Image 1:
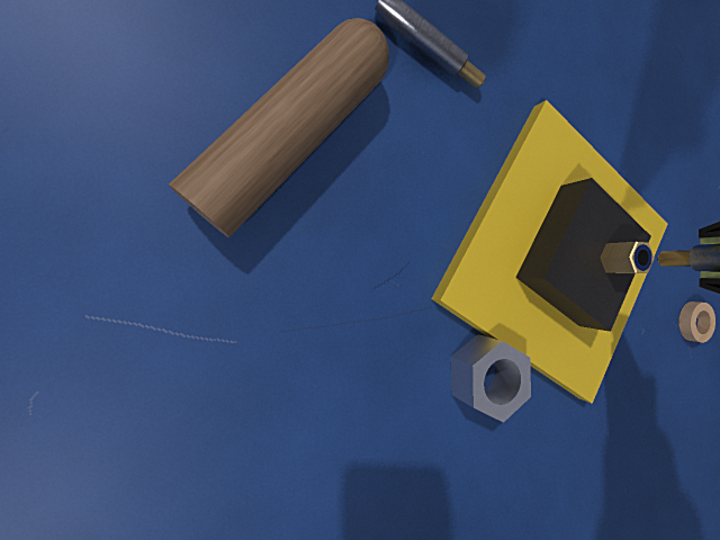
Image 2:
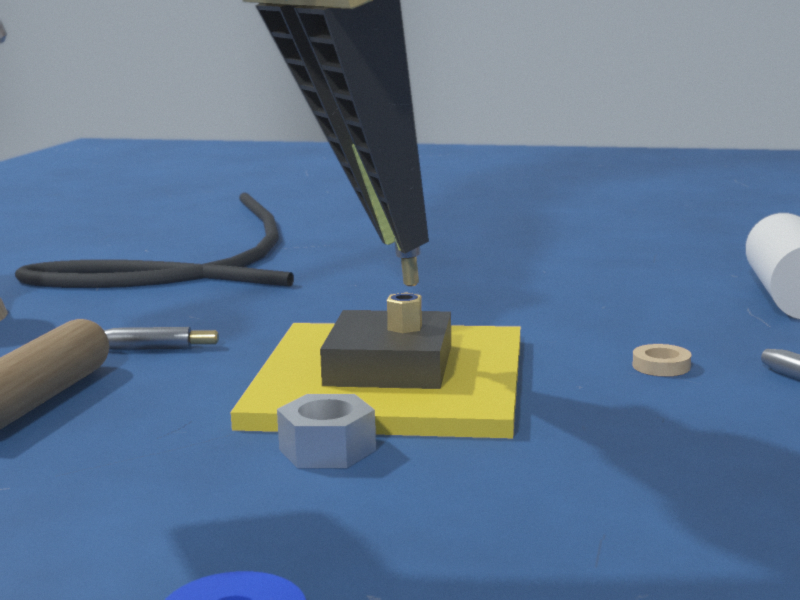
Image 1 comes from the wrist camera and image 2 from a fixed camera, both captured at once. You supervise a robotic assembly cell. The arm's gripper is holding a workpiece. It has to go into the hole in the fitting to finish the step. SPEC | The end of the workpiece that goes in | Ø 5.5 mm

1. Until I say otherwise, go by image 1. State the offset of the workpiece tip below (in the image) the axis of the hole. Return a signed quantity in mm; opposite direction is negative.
+0.6
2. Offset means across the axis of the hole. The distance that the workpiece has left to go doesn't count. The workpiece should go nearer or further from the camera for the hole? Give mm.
Nearer, 2.6 mm.
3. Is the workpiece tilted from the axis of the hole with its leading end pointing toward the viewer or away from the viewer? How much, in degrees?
5° away
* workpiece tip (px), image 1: (661,258)
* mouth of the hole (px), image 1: (643,257)
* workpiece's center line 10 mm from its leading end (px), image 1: (695,258)
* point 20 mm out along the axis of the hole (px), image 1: (714,255)
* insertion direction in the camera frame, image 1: [-0.33, -0.01, 0.94]
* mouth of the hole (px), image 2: (404,297)
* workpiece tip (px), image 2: (411,284)
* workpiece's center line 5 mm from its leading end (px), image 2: (410,270)
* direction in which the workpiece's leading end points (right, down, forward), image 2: [0.11, 0.94, 0.33]
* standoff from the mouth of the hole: 4.3 mm
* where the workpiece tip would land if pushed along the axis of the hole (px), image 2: (411,296)
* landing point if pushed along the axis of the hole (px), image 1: (648,259)
